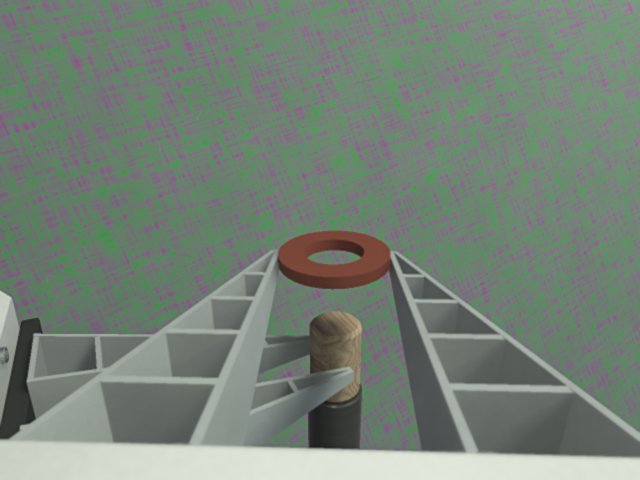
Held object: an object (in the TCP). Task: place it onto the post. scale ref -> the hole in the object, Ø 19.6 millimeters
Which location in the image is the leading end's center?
(334, 262)

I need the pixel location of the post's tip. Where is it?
(335, 323)

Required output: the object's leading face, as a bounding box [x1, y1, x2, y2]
[278, 241, 390, 289]

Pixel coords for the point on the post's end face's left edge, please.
(313, 322)

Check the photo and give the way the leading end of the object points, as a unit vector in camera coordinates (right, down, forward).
[0.02, 0.92, 0.39]

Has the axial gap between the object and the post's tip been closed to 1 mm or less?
no

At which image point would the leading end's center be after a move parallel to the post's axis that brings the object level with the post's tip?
(333, 332)

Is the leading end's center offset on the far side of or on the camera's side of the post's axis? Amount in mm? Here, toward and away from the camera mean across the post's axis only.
camera's side, 6 mm

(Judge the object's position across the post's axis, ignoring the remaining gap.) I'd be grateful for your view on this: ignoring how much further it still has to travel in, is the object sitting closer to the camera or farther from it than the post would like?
closer

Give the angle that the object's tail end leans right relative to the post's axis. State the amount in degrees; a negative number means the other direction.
-1

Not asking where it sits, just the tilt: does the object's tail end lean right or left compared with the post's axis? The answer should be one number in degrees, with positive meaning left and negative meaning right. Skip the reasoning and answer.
1
